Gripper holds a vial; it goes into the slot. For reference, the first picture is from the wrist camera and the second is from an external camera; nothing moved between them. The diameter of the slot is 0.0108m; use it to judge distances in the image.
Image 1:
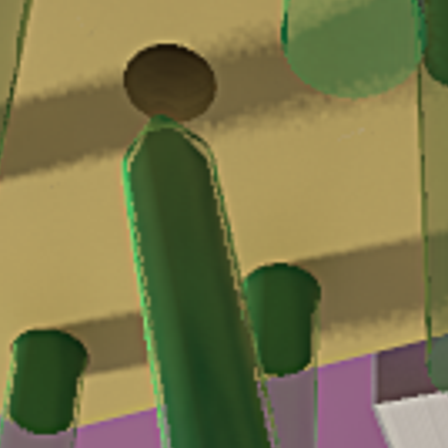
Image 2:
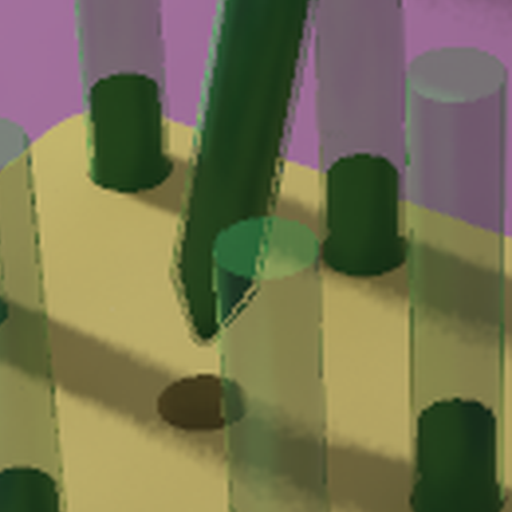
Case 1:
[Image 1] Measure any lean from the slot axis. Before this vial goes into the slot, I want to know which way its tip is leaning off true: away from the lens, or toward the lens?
Away from the lens

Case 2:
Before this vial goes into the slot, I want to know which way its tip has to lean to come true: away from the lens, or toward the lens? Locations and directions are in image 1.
Toward the lens

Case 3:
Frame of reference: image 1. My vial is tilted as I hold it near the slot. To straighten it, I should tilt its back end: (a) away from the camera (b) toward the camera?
a

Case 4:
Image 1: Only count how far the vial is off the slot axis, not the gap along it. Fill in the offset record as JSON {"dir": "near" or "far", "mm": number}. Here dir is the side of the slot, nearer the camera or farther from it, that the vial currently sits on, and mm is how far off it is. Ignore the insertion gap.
{"dir": "near", "mm": 0.8}

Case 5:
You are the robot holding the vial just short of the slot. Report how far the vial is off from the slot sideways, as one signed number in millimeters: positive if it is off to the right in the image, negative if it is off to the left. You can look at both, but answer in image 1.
-0.6 mm

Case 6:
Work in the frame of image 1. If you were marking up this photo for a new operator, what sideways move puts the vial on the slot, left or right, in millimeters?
Right, 0.6 mm

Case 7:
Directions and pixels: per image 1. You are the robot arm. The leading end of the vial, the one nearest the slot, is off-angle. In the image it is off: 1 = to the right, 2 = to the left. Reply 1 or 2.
2
